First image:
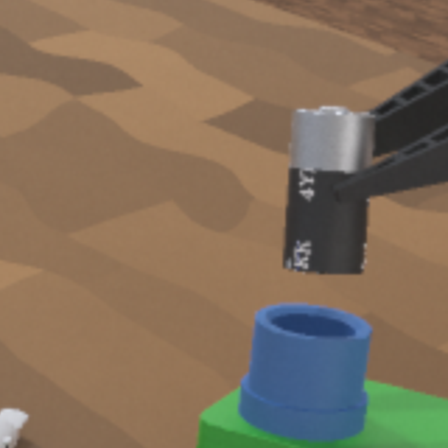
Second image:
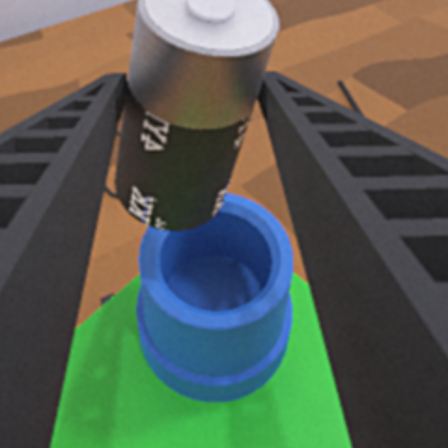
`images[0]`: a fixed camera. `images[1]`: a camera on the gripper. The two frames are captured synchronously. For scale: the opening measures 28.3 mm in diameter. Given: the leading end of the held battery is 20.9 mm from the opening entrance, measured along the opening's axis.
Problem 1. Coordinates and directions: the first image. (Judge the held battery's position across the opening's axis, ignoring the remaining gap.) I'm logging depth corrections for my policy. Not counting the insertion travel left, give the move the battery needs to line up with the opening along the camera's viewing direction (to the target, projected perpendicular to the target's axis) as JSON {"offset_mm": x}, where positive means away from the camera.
{"offset_mm": 11.7}
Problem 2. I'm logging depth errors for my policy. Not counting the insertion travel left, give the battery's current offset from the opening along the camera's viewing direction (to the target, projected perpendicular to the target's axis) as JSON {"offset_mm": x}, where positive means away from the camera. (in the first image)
{"offset_mm": -11.7}
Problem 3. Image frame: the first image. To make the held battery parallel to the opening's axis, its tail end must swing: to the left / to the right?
right
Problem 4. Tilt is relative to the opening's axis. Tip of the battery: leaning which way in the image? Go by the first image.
Right
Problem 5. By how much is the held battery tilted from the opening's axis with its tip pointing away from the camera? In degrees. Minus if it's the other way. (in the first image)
-9
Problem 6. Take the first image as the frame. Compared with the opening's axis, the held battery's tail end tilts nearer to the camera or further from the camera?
further
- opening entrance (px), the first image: (313, 321)
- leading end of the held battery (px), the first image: (323, 270)
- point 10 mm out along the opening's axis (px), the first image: (317, 292)
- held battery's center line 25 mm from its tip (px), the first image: (328, 191)
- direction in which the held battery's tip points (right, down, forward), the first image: [-0.06, 0.99, 0.13]
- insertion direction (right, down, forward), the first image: [-0.11, 0.95, 0.29]
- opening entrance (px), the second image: (215, 252)
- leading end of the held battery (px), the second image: (170, 184)
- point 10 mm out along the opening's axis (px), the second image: (216, 228)
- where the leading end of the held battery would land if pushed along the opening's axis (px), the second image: (172, 237)
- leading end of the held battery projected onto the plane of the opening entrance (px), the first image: (314, 332)
